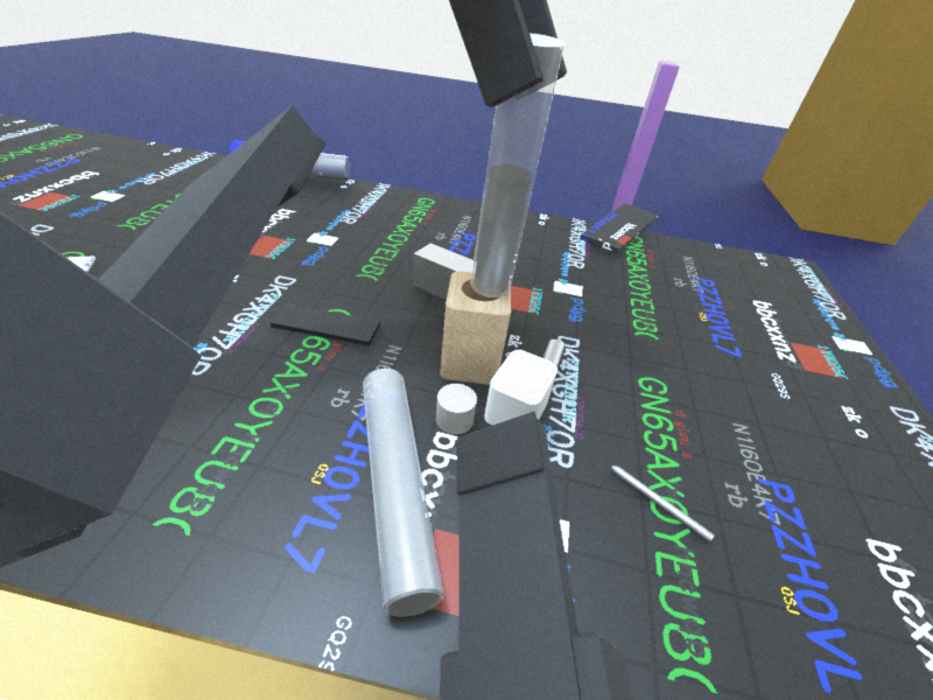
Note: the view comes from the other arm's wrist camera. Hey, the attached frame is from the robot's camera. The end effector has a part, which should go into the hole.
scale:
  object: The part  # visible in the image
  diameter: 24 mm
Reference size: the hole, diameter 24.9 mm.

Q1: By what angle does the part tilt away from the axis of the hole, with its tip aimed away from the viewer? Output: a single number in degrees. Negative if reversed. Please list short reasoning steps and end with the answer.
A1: If it were straight, the part would be seen about 58° from end-on
It's seen about 54° from end-on
Its top leans 58 - 54 = 4° toward the viewer, so its tip points away from the viewer
Final answer: +4
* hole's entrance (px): [482, 289]
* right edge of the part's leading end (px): [508, 289]
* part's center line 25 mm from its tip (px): [497, 250]
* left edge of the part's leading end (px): [472, 283]
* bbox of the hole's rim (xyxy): [461, 278, 502, 301]
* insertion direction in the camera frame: [-0.09, 0.75, 0.65]
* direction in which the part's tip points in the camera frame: [-0.10, 0.71, 0.70]
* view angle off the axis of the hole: 58°
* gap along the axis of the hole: 2.6 mm
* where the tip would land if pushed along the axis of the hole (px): [489, 290]
